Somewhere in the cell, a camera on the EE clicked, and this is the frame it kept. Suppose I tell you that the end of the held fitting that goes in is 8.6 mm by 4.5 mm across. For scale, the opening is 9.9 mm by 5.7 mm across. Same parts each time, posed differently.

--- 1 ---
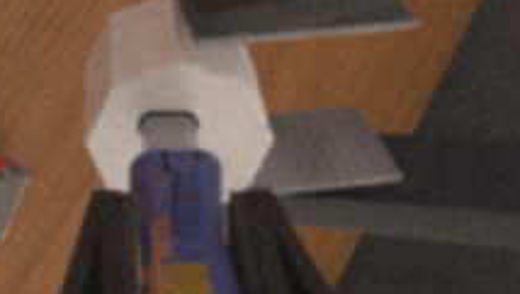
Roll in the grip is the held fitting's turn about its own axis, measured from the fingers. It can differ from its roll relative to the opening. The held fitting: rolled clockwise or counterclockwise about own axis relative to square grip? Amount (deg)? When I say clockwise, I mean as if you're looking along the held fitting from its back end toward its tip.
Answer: 0°

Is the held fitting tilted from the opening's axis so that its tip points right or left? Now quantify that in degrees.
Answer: 0°

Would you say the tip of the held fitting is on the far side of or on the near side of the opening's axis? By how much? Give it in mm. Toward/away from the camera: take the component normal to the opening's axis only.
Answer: 0.0 mm
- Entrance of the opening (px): (168, 125)
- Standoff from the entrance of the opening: 0.1 mm

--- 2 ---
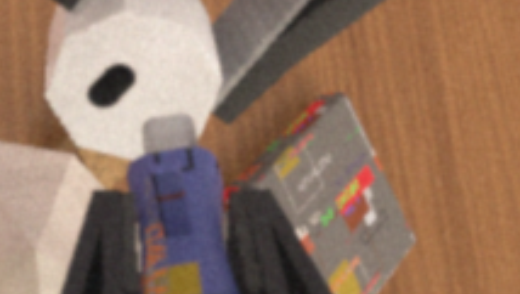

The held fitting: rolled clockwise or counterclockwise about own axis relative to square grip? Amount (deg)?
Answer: 11° counterclockwise

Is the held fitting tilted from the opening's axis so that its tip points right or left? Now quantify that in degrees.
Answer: 0°
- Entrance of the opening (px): (111, 86)
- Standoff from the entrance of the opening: 10.6 mm

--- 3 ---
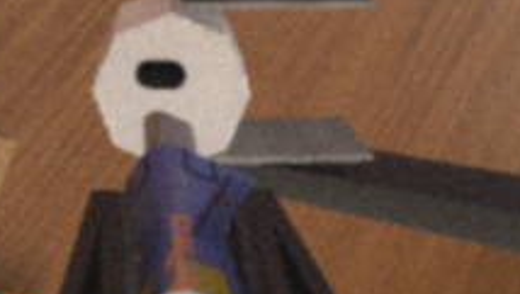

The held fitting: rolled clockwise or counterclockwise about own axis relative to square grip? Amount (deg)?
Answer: 27° clockwise

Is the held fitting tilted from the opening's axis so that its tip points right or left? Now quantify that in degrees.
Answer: 5° left

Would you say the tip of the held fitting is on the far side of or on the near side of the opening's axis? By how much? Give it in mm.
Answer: 2.0 mm to the near side
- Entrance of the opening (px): (160, 74)
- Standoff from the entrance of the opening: 30.0 mm

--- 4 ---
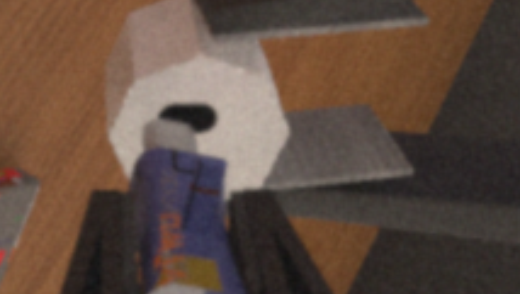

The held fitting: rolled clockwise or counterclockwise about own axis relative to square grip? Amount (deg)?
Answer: 12° clockwise

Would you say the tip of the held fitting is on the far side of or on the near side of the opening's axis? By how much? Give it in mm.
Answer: 1.6 mm to the near side
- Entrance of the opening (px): (187, 118)
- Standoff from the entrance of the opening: 5.2 mm

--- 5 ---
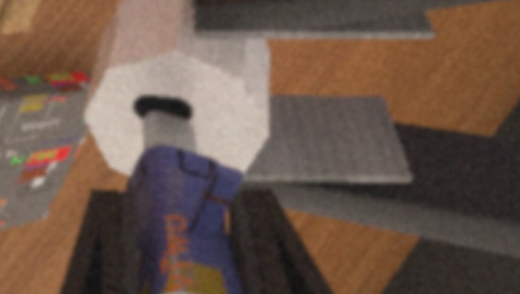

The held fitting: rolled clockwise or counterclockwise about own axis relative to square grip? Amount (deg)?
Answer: 20° clockwise

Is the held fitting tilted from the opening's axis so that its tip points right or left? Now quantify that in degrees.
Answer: 9° left

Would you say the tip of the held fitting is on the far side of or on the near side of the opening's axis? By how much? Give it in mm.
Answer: 0.7 mm to the far side
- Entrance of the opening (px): (162, 109)
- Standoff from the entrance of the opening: 2.7 mm

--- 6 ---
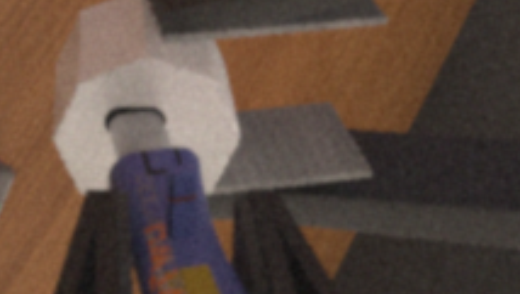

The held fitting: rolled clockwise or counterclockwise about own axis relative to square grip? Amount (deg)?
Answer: 0°

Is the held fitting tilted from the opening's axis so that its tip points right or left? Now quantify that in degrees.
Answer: 9° left

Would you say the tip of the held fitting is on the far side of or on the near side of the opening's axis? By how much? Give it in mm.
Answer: 0.3 mm to the near side
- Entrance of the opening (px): (135, 121)
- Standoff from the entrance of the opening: 0.8 mm

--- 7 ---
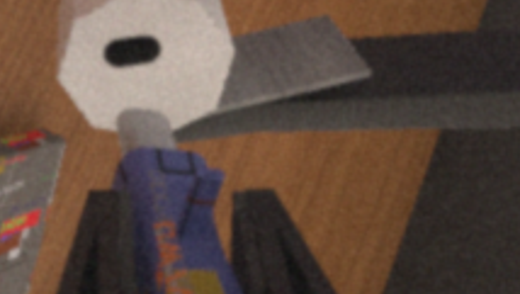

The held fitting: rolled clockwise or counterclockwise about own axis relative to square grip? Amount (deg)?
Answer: 14° clockwise

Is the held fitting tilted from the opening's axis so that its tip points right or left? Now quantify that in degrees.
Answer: 6° left

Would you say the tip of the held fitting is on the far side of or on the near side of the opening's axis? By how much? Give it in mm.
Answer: 5.0 mm to the far side
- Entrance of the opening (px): (132, 51)
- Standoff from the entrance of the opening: 11.4 mm

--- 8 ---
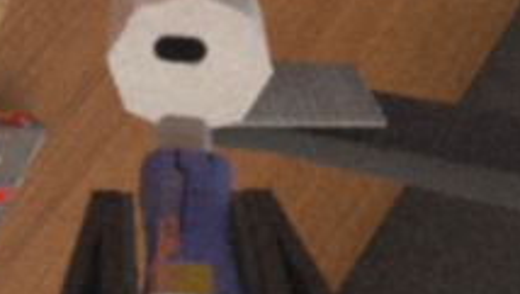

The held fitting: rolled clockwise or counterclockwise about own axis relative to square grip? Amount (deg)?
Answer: 4° clockwise

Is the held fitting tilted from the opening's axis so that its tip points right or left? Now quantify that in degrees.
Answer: 0°

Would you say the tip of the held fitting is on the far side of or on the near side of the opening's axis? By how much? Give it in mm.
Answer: 0.0 mm
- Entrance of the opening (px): (180, 49)
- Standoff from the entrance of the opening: 21.9 mm
